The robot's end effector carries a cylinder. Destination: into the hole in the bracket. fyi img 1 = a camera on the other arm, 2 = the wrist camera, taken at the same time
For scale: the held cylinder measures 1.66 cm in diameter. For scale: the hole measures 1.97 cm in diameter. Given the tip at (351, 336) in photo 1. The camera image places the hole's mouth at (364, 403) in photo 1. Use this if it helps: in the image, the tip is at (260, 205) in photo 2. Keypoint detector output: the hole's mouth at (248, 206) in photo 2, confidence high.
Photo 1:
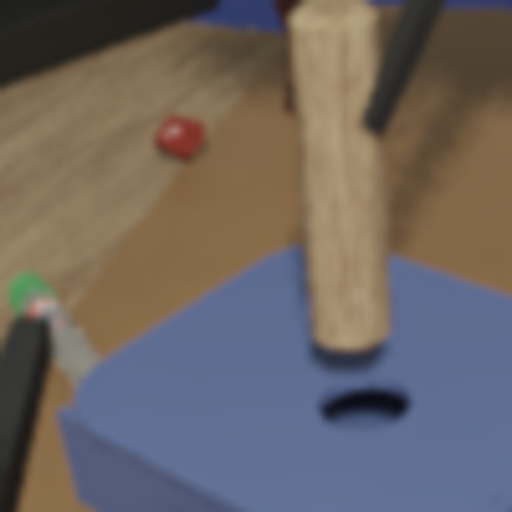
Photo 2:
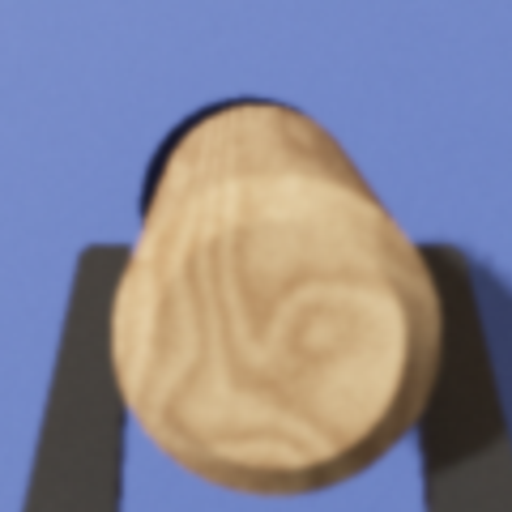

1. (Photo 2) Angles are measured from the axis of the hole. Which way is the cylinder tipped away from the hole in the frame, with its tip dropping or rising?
rising
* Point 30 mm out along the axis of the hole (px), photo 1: (352, 281)
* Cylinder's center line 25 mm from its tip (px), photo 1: (345, 227)
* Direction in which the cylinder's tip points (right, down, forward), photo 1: [0.05, 0.84, 0.55]
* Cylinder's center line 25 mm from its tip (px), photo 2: (265, 240)
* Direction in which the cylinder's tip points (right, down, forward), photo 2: [0.00, -0.18, 0.98]
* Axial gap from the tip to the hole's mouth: 16.8 mm
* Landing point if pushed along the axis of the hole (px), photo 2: (259, 197)
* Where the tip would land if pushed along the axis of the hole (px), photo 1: (358, 403)
